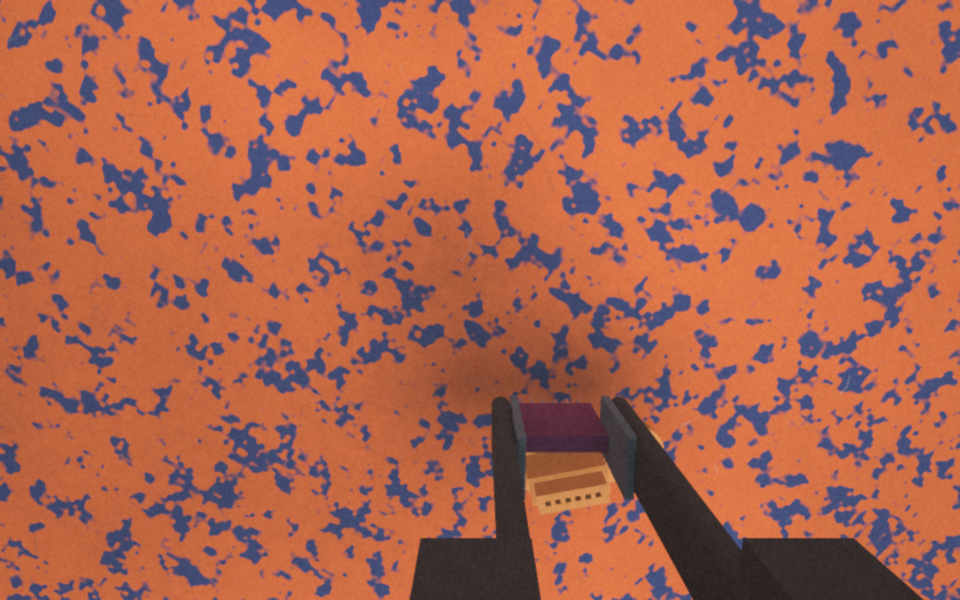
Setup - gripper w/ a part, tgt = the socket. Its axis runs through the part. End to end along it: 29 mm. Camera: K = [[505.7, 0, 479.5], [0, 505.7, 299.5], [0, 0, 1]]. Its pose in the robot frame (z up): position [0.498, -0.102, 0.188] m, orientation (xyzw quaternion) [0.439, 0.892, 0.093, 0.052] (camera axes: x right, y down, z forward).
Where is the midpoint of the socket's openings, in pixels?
(573, 499)
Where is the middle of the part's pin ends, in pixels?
(548, 400)
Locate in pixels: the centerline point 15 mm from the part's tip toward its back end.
(556, 420)
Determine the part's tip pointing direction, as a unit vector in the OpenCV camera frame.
[0.00, -0.18, 0.98]
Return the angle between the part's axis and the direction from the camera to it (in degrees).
23
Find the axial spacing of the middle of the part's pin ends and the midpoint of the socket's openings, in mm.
11.5
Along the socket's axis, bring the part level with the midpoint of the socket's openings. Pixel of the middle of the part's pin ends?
(544, 386)
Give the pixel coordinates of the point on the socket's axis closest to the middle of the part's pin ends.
(579, 520)
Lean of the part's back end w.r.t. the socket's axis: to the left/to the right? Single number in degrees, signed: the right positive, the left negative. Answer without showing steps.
1
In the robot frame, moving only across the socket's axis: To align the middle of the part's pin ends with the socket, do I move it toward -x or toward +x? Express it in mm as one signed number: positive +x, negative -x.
26.2
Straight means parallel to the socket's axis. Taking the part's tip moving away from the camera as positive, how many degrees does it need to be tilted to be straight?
-2°
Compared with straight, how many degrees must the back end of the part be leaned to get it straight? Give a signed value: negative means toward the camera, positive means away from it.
+2°
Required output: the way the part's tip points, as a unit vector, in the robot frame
[0.04, 0.01, -1.00]
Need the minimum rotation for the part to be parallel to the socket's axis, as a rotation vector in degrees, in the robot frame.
[-1, 2, 0]
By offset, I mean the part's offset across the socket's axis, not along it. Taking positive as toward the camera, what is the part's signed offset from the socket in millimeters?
+42.9 mm
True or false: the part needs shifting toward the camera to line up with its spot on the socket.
False
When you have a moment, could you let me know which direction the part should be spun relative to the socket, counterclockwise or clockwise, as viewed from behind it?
Counterclockwise
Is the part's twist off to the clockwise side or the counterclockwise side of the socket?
clockwise
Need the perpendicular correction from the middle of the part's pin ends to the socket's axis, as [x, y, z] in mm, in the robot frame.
[26.2, 33.9, 0.0]
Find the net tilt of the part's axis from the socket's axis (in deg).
2
